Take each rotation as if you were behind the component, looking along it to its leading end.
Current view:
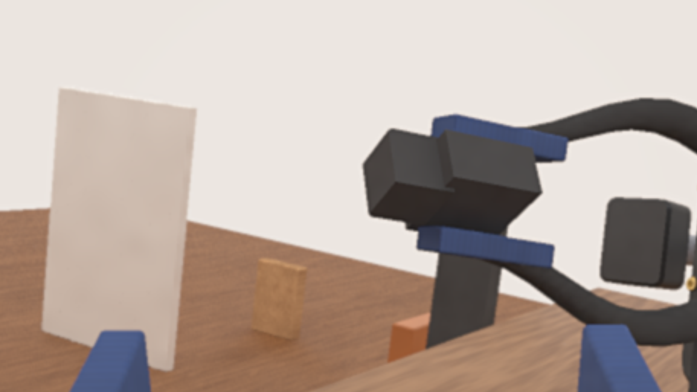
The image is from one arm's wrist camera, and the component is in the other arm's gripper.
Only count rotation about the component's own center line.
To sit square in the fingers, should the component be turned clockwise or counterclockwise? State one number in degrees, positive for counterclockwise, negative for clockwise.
31.6

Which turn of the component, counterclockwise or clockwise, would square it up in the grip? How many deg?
counterclockwise, 31.6 degrees
